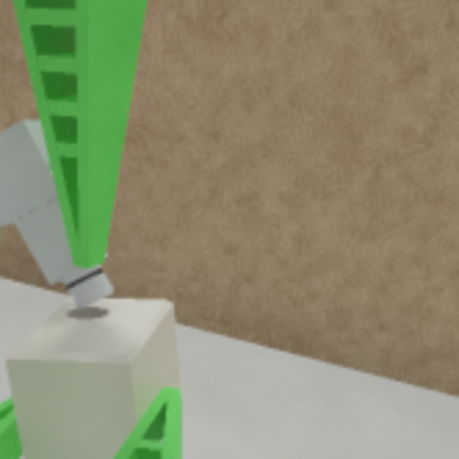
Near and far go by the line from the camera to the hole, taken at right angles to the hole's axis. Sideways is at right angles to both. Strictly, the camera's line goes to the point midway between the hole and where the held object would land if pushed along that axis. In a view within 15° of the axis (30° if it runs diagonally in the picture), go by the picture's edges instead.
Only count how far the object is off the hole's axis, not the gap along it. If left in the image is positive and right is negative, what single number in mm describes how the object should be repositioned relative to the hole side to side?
+2.1 mm

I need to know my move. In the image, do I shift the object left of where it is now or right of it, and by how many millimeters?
Left of it, 2.1 mm

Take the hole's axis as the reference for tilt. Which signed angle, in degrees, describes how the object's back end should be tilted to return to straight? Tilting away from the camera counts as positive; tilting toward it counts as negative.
-21°

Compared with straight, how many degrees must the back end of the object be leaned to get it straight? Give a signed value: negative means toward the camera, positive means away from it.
-21°

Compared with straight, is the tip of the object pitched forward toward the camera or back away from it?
The tip is pitched forward toward the camera.

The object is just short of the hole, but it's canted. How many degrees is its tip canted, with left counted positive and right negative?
-21°
